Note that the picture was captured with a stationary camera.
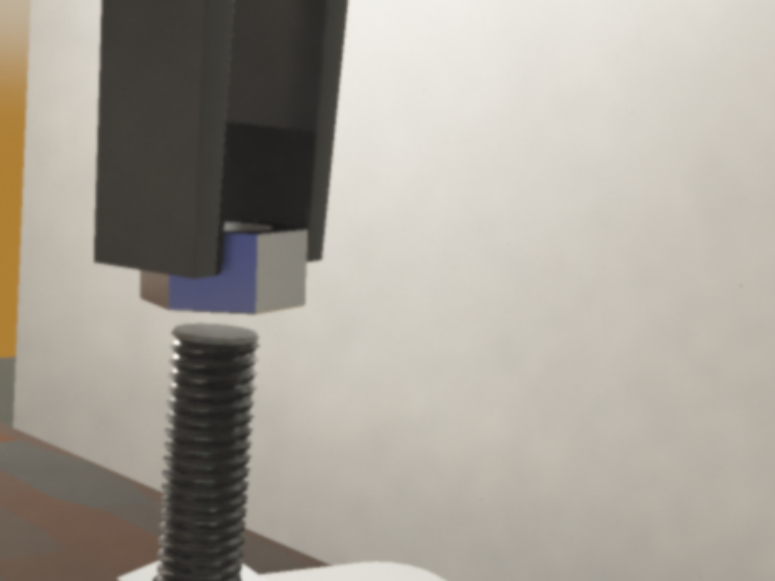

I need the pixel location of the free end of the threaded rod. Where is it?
(215, 330)

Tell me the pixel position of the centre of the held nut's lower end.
(222, 302)

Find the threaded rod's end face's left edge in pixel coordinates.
(174, 327)

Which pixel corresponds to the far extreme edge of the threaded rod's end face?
(216, 323)

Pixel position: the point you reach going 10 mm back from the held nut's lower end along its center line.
(223, 246)

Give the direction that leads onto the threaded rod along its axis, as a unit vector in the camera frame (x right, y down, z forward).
[-0.09, 0.98, 0.19]

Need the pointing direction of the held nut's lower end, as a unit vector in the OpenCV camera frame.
[-0.04, 0.98, 0.18]

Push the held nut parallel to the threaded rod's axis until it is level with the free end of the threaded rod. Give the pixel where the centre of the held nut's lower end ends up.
(220, 327)

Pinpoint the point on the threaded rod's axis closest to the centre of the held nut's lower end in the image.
(217, 305)

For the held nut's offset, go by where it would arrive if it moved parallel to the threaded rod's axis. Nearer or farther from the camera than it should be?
farther

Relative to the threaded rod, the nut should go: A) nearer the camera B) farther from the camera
A

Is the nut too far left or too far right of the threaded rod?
right

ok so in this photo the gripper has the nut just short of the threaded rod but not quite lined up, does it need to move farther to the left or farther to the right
farther to the left

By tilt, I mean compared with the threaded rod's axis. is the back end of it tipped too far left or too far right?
left

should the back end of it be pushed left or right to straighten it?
right
